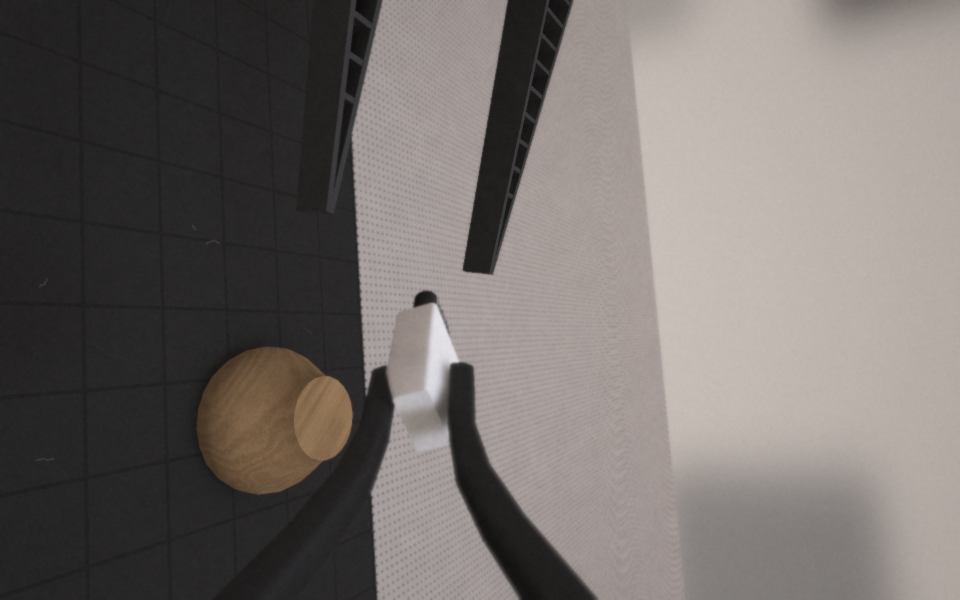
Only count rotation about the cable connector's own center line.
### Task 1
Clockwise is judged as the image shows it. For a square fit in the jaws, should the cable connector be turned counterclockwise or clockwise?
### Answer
clockwise
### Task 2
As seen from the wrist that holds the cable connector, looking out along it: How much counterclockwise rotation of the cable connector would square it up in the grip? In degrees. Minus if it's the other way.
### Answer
-15
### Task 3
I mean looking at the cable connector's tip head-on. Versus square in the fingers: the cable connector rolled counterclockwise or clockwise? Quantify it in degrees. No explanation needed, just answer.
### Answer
clockwise, 15 deg
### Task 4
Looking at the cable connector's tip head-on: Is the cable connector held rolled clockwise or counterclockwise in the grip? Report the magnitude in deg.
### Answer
clockwise, 15 deg
